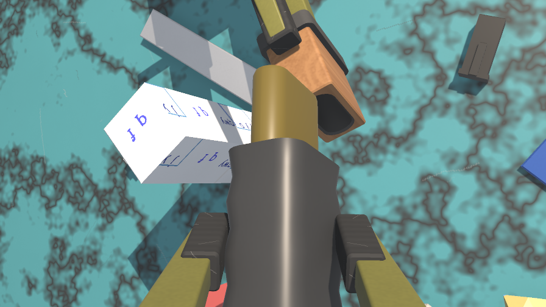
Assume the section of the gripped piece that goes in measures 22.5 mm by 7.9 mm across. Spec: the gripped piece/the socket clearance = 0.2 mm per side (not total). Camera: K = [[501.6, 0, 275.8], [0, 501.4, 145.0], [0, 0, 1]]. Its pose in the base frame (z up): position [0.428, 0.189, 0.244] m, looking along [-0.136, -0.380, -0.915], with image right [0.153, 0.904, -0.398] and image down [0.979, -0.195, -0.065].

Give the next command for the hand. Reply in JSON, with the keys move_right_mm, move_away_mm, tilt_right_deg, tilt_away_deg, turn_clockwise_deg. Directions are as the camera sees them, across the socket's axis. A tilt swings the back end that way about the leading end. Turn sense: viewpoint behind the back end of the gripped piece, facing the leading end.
{"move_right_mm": 7.1, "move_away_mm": 23.4, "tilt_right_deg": 18, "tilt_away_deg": -5, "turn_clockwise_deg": 2}
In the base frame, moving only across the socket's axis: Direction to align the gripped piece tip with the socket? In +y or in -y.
+y
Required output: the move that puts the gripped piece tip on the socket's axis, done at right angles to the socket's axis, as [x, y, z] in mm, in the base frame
[6.4, 2.4, -23.5]
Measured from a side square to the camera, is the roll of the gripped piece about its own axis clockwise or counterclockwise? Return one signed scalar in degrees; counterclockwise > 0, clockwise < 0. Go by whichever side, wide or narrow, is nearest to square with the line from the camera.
28
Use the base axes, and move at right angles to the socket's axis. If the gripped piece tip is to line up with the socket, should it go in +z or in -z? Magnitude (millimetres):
-z, 23 mm
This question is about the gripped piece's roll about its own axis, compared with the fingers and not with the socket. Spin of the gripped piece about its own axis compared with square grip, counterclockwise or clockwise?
counterclockwise
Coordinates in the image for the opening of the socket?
(329, 115)
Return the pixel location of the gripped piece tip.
(286, 86)
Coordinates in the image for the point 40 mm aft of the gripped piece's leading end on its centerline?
(285, 263)
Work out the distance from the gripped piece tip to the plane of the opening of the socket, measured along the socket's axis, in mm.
2 mm
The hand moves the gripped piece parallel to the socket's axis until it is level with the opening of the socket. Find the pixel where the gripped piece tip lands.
(284, 79)
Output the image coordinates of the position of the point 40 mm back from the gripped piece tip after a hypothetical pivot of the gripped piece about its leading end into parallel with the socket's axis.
(346, 247)
